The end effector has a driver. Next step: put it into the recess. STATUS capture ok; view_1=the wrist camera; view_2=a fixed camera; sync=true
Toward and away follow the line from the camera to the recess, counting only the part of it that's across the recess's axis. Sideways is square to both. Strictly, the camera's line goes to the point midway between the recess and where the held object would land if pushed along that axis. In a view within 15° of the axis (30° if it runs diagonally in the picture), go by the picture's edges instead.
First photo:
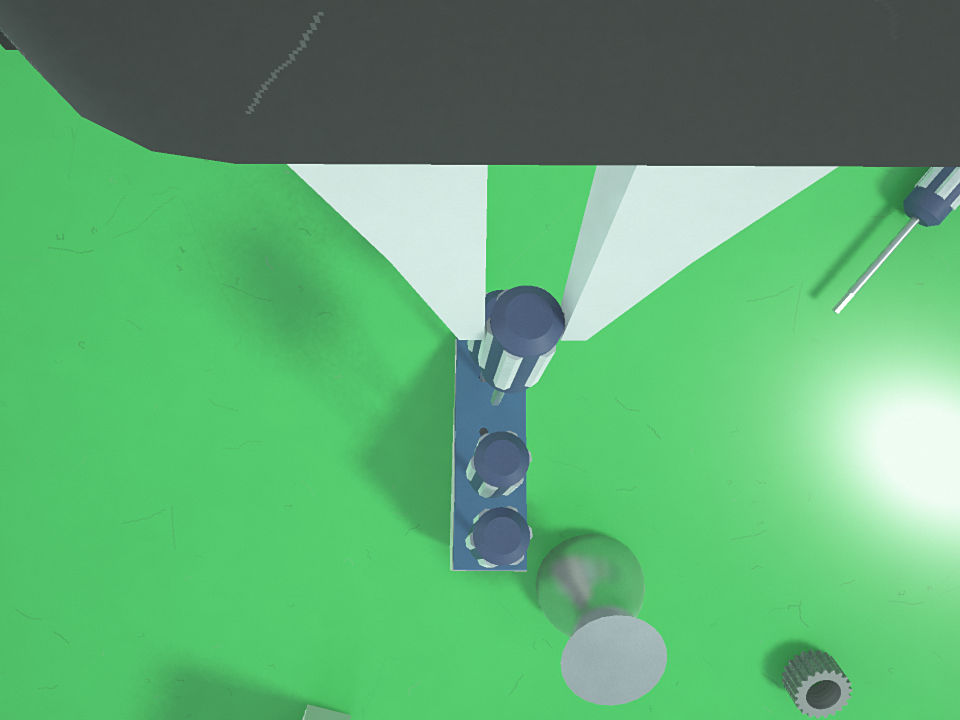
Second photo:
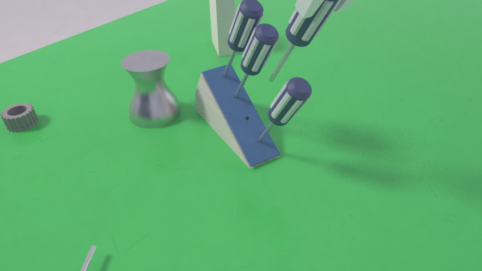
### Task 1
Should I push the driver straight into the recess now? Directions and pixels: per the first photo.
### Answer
Yes. It's lined up and straight, so slide it straight in.
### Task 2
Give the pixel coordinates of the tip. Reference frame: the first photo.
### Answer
(495, 401)
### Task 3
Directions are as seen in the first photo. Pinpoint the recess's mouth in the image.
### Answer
(483, 431)
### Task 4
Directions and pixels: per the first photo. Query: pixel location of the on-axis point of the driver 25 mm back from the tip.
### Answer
(501, 385)
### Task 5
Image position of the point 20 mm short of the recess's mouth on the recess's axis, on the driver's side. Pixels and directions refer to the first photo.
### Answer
(486, 423)
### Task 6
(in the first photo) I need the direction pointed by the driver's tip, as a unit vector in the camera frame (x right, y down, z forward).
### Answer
[-0.06, 0.24, 0.97]
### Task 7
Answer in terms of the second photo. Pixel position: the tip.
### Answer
(270, 80)
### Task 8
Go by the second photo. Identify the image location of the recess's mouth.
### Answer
(247, 118)
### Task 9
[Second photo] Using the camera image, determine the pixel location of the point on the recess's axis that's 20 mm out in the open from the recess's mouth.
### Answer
(254, 107)
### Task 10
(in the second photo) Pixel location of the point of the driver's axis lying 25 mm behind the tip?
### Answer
(283, 60)
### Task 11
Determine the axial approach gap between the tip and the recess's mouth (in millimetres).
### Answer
62.1
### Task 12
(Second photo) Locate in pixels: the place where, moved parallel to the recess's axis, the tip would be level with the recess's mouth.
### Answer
(247, 118)
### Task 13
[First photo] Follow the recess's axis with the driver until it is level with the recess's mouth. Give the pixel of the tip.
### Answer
(483, 431)
